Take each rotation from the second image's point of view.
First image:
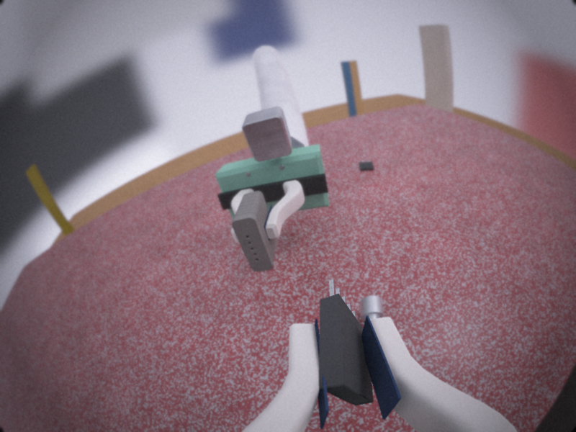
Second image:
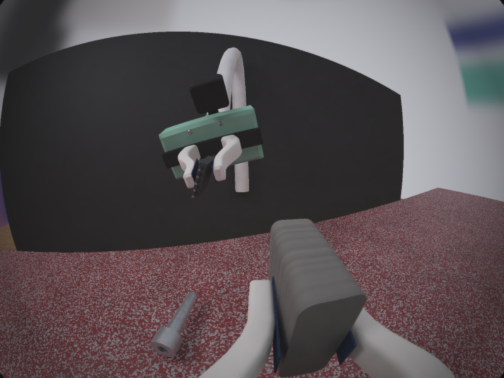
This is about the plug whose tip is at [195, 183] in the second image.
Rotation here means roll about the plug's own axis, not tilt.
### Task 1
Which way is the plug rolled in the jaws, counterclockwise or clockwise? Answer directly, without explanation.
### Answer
clockwise
